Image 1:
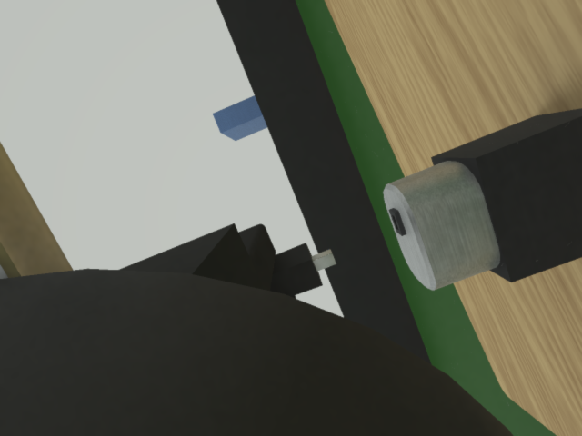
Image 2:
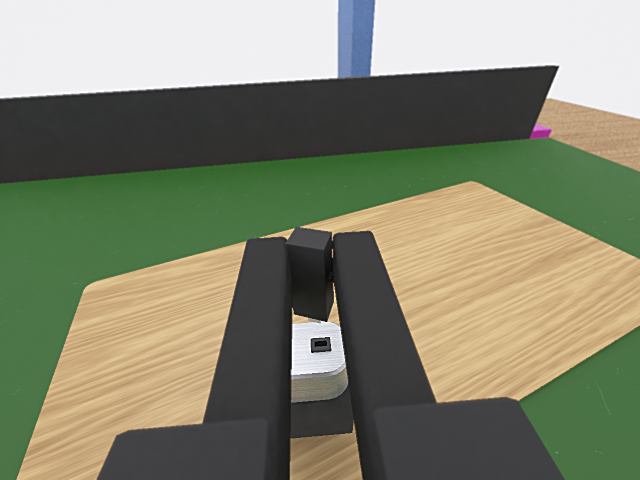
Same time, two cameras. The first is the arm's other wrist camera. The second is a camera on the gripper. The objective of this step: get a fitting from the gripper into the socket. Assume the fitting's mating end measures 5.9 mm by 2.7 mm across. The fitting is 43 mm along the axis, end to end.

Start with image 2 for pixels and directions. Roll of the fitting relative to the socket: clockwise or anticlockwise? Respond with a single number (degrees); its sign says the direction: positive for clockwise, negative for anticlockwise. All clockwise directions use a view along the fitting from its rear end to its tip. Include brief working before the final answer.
Across its tip, its midline runs from [308, 318] to [321, 321]
Matched to the socket, that would run from [308, 320] to [322, 319]
So it's rolled about 21° clockwise
Answer: 21
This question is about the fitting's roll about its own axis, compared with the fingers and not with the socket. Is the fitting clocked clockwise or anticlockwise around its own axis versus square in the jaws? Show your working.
Across its tip, its midline runs from [308, 318] to [321, 321]
Square in the fingers, that would run from [308, 320] to [322, 319]
So it's rolled about 21° clockwise
Answer: clockwise
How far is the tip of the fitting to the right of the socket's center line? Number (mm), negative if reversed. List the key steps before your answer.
Tip at [315, 319], socket at [320, 343]
Gap along the axis ≈ 26.8 mm
Pushed straight in, it lands at [317, 354]
Its miss has a component of 3.6 px to the left
Scale that way ≈ 2.07 px/mm
Offset = 3.6 / 2.07 = 1.7 mm
Answer: -1.7
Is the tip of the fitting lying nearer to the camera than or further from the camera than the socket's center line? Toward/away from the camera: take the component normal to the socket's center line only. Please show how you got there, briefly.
Image 2: tip at [315, 319], socket at [320, 343]
Image 1: tip at [333, 256], socket at [395, 222]
Let g be the gap along the axis, d the offset away from image 2's camera, and s the offset to the right in image 2
s ≈ -1.7 mm
In image 2 it looks 9.5 mm out along the axis: 0.54 g + 0.84 d + 0.01 s = 9.5
In image 1 it looks 25.1 mm out along the axis: 0.98 g + 0.2 d - 0.07 s = 25.1
Solving: g = 26.7 mm, d = -5.8 mm
Answer: nearer
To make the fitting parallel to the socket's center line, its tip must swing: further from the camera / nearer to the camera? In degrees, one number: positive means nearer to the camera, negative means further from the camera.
0
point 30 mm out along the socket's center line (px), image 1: [322, 250]
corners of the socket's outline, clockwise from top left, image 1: [391, 214], [394, 216], [399, 230], [396, 228]
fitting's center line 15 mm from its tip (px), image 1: [296, 270]
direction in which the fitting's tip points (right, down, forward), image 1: [0.93, -0.37, -0.07]
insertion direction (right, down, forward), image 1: [0.93, -0.37, -0.07]
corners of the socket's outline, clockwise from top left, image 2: [314, 341], [326, 340], [327, 345], [314, 346]
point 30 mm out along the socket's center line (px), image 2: [318, 303]
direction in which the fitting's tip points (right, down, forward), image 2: [0.04, 0.80, 0.60]
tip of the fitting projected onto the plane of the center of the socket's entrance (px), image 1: [401, 230]
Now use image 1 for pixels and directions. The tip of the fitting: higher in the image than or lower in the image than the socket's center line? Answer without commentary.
lower
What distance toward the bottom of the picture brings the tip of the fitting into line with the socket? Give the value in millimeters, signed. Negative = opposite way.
-3.5
